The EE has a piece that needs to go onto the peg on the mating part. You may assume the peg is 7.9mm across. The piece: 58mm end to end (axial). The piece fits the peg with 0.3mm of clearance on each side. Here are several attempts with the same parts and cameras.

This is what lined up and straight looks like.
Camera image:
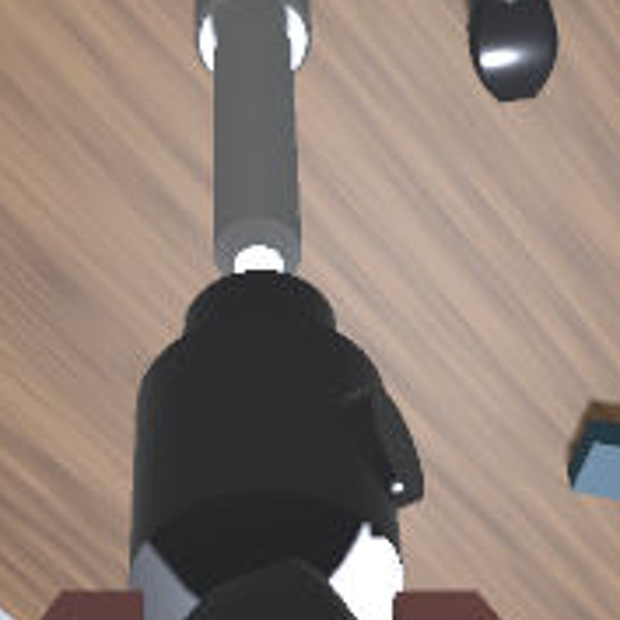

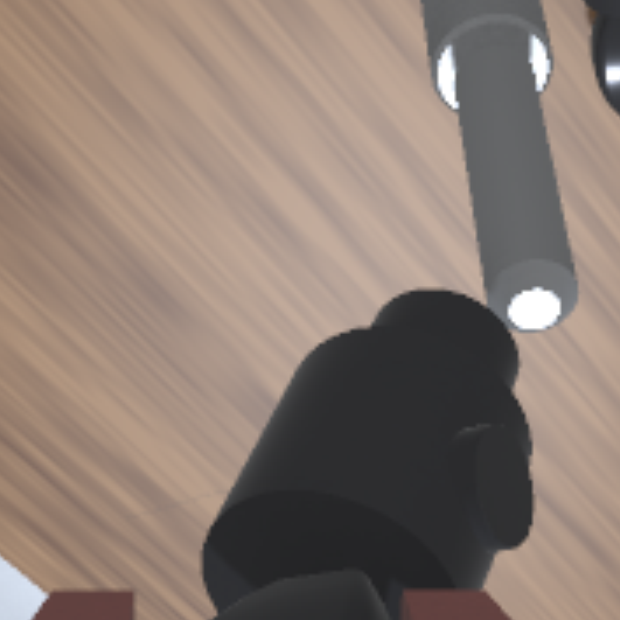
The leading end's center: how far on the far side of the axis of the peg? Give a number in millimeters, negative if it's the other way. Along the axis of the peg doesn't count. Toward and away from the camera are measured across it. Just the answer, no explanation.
0.4
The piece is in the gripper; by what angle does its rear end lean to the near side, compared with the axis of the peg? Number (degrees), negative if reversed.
5.1

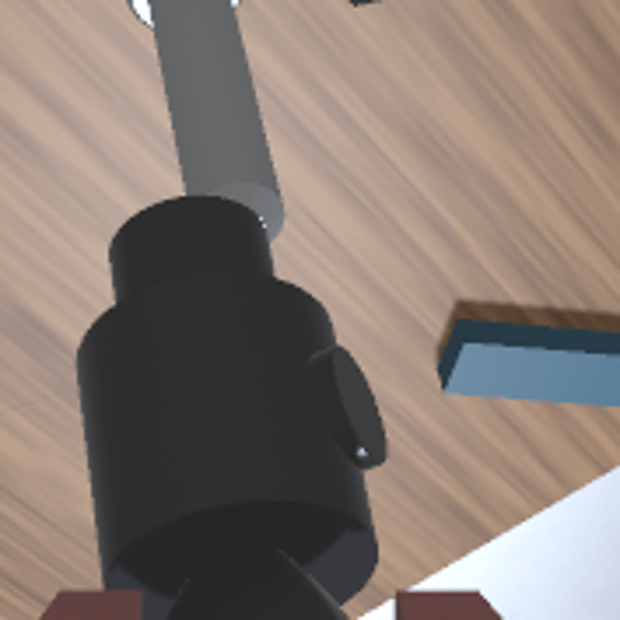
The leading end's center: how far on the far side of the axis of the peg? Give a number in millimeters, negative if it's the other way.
-2.3
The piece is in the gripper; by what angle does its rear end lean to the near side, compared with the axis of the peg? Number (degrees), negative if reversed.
-11.7

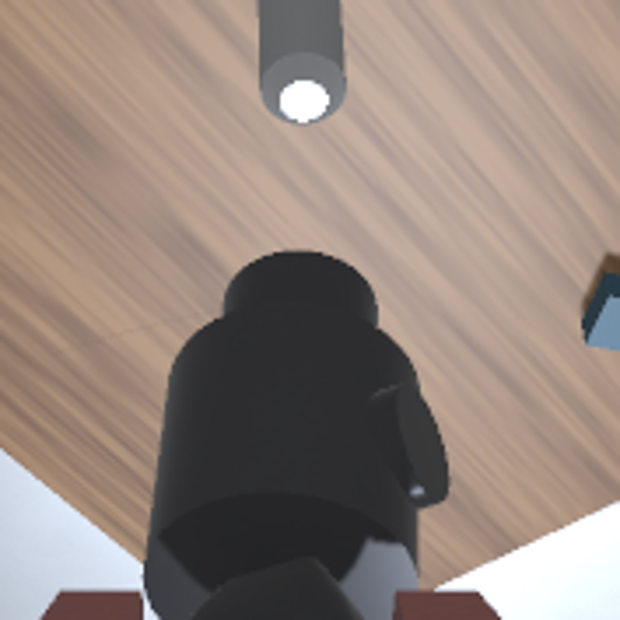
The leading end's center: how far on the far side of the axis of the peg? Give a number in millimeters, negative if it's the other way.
4.2
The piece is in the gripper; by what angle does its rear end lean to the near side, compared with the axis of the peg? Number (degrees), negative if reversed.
0.5

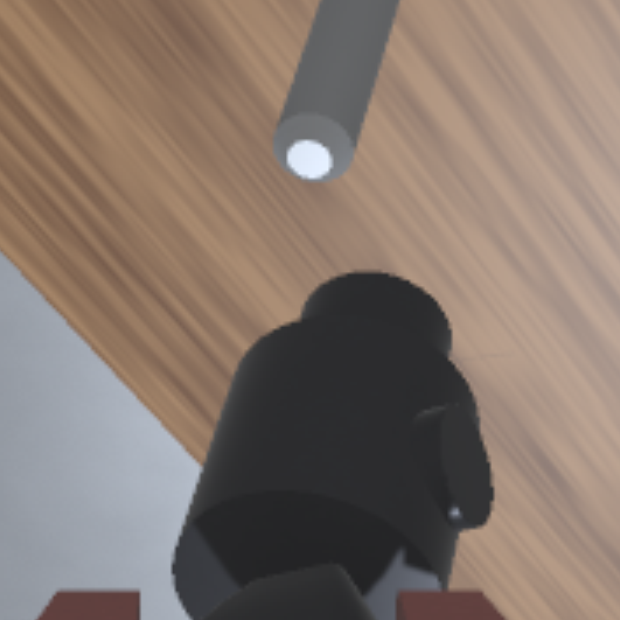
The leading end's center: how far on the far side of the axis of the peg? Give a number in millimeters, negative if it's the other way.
-4.3
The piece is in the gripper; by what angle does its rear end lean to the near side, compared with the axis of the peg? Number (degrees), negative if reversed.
1.8

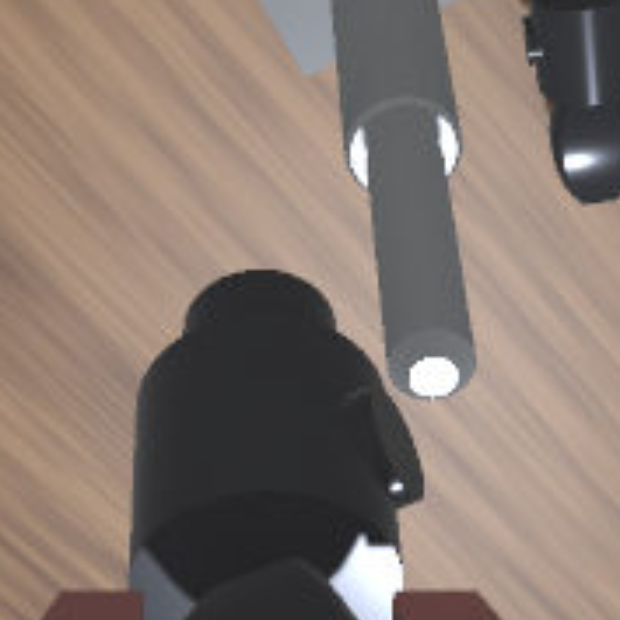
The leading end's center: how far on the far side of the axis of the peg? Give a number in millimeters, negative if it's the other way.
-7.6
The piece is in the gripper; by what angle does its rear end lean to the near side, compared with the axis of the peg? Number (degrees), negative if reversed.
-2.7
